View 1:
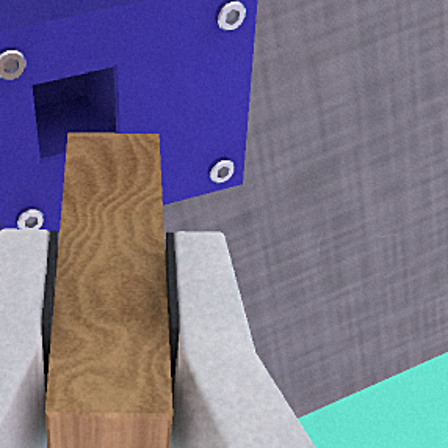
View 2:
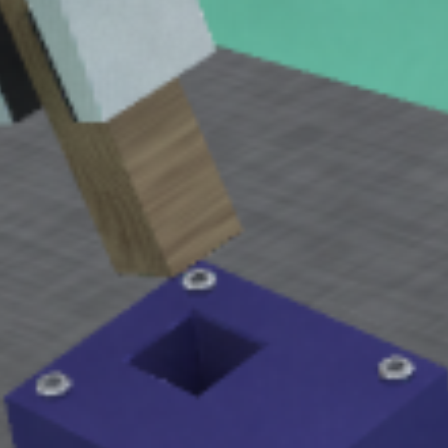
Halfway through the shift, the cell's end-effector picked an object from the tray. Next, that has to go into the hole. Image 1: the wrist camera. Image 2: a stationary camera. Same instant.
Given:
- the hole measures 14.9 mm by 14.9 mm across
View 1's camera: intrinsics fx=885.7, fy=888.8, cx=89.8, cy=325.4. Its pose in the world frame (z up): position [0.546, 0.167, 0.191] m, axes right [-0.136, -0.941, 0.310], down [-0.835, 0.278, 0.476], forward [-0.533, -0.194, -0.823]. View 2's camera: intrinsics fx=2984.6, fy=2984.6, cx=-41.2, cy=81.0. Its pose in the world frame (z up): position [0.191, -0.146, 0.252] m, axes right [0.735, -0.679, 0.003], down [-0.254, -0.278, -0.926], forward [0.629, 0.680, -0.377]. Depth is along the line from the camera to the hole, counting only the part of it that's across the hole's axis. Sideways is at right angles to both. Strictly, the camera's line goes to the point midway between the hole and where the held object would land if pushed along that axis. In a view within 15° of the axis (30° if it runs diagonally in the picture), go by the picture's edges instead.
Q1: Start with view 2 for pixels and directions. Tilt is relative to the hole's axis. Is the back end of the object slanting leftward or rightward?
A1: It slants leftward.

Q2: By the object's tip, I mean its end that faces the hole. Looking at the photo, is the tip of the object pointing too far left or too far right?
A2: It's pointing too far right.

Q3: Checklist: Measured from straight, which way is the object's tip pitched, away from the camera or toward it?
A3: The tip is pitched 16° toward the camera.

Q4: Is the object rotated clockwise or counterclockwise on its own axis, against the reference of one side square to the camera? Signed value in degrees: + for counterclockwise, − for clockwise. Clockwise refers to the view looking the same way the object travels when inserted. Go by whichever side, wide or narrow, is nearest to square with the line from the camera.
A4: 32

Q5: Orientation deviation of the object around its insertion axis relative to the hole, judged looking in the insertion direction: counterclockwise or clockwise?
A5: clockwise

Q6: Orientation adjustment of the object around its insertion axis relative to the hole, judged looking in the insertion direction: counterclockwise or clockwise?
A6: counterclockwise
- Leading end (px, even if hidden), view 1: (112,169)
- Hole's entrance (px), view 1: (77,115)
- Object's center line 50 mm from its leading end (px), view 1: (109,403)
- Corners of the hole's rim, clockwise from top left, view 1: (33,86), (114,68), (117,141), (41,160)
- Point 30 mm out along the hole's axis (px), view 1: (138,210)
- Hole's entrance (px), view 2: (194,351)
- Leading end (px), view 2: (180,254)
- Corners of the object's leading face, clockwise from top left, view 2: (121,274), (185,231), (239,233), (174,278)
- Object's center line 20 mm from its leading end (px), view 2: (129,136)
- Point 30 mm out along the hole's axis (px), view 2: (169,189)
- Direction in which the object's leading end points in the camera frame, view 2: [0.39, 0.89, 0.23]
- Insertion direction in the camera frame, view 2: [0.16, 0.85, 0.51]
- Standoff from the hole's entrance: 18.2 mm
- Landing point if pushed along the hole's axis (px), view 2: (195,351)
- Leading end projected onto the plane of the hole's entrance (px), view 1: (77,115)
